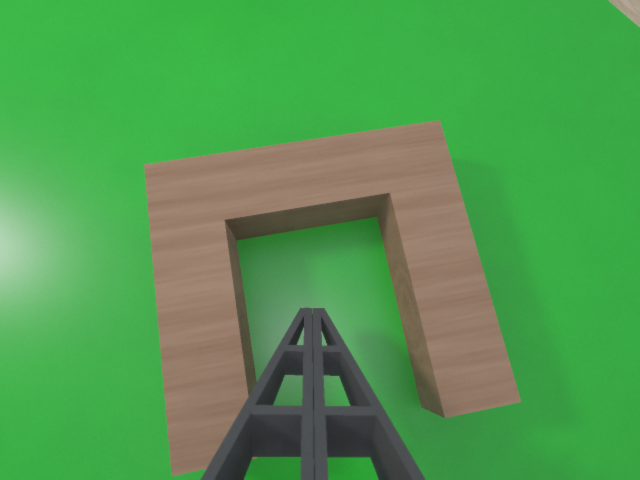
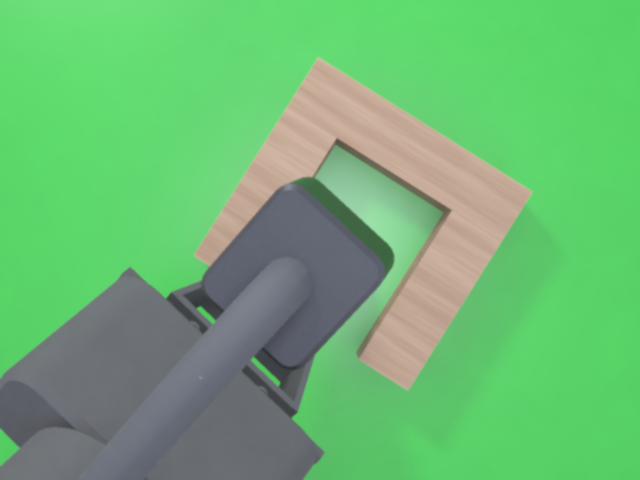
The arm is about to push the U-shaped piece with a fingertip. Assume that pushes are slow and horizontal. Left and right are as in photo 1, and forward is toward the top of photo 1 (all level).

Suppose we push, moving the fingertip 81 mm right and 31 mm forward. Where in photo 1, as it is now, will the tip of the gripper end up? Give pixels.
[522, 231]

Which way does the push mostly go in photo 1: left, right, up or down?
right

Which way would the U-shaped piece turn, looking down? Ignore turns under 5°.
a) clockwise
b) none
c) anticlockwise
c
